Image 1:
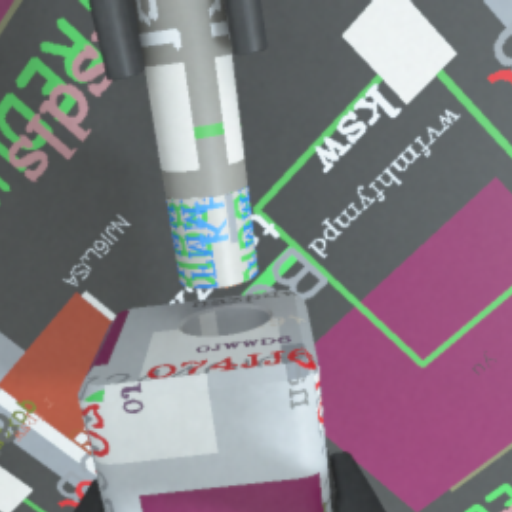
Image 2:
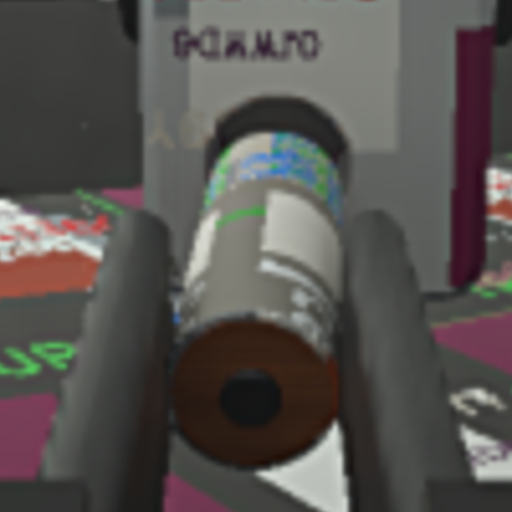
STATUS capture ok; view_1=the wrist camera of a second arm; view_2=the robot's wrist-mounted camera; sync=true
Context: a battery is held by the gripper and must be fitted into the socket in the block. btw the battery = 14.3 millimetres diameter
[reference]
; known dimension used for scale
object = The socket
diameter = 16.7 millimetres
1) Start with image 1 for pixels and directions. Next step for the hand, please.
It's lined up and straight, so guide it straight in.
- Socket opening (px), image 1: x=225, y=319
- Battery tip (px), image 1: x=219, y=278
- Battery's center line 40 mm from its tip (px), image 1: x=184, y=35
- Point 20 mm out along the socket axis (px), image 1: x=209, y=211
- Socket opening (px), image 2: x=277, y=170
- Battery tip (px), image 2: x=275, y=194
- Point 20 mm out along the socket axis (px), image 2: x=270, y=230
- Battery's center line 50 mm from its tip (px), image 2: x=251, y=394
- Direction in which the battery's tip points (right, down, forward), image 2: [0.05, -0.20, 0.98]
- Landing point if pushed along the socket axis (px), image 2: x=277, y=172
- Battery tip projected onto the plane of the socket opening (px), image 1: x=225, y=319
